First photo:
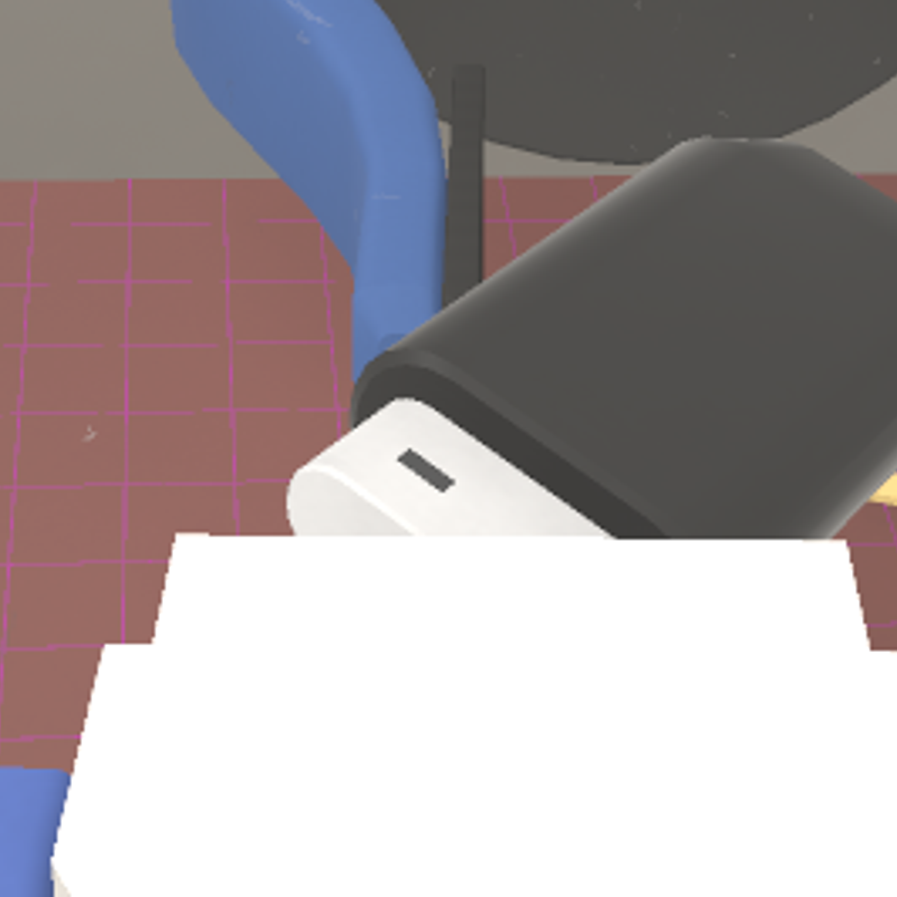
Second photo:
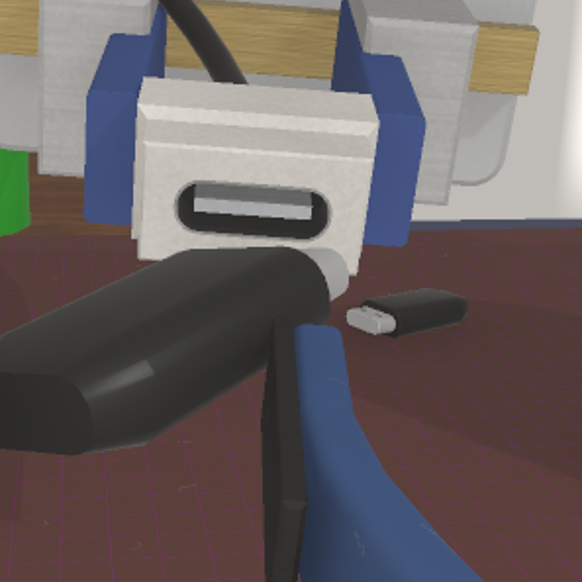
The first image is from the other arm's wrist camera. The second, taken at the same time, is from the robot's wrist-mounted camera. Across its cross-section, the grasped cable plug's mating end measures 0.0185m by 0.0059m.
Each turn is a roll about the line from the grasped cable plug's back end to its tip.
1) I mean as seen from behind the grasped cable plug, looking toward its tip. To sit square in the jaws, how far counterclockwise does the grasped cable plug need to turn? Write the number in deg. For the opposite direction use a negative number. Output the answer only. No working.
-18
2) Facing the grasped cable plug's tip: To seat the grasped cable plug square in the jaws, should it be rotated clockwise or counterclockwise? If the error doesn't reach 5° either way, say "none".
counterclockwise
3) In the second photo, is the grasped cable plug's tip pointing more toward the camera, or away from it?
away
